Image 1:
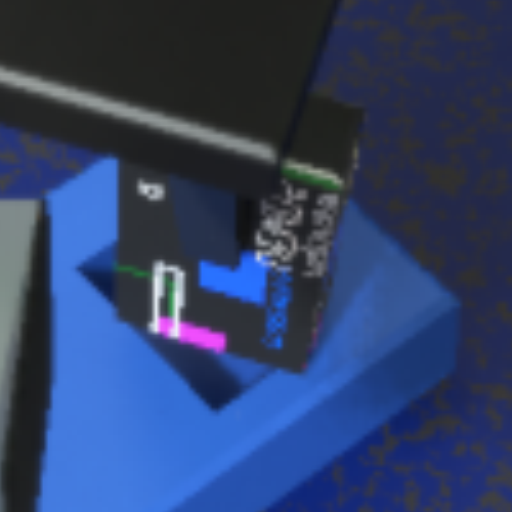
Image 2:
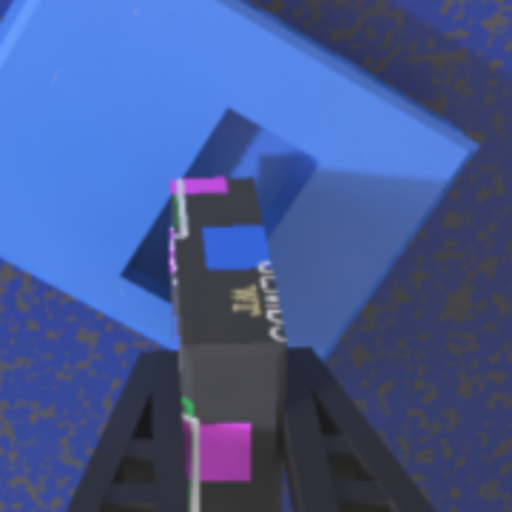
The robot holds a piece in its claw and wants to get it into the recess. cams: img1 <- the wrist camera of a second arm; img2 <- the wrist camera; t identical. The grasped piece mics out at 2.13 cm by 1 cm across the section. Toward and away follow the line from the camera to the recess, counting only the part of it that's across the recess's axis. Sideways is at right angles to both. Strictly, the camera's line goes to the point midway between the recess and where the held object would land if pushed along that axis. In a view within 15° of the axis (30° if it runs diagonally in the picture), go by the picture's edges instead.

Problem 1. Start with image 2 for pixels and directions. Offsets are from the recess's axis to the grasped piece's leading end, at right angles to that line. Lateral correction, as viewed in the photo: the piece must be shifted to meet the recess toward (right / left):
Right
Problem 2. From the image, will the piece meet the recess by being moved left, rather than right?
No
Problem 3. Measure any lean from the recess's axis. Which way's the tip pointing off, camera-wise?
Toward the camera.
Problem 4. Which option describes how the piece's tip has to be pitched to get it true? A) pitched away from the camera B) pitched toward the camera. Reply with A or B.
A
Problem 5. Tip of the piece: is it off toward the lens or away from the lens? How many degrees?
Toward the lens, 5°
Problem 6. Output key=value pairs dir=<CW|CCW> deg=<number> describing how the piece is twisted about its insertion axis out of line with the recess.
dir=CCW deg=34
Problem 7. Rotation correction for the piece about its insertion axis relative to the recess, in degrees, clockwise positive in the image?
+34
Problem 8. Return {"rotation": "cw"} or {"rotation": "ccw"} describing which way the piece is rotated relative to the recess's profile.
{"rotation": "ccw"}
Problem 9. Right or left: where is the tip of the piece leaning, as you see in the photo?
right
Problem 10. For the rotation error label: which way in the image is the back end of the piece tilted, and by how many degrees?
Left, 8°
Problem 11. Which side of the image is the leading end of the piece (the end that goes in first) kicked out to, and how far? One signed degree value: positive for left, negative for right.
-8°
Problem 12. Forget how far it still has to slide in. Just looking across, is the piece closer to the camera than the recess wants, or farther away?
farther away
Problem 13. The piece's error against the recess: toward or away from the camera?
Away
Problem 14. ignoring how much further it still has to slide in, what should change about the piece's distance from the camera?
make it closer
